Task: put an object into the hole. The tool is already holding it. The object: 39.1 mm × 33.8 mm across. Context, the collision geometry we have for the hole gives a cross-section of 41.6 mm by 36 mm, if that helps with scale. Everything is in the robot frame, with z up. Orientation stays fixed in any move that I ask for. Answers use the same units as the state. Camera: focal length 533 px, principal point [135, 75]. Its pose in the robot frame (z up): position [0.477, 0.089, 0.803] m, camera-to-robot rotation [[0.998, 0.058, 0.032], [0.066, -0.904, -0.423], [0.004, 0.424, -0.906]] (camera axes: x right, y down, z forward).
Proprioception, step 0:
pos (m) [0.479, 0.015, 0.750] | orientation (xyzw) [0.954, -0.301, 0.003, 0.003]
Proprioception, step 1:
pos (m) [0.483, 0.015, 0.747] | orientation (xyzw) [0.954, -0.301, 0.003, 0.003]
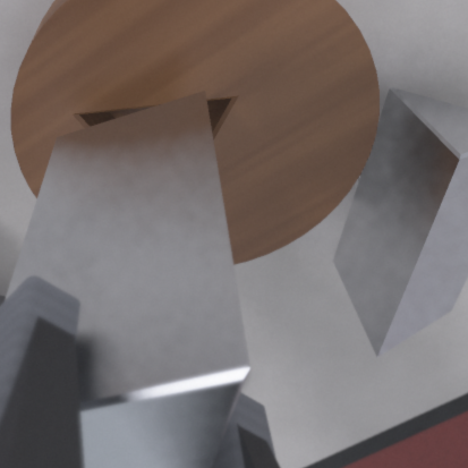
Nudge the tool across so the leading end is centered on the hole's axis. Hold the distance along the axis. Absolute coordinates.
[0.488, 0.009, 0.747]
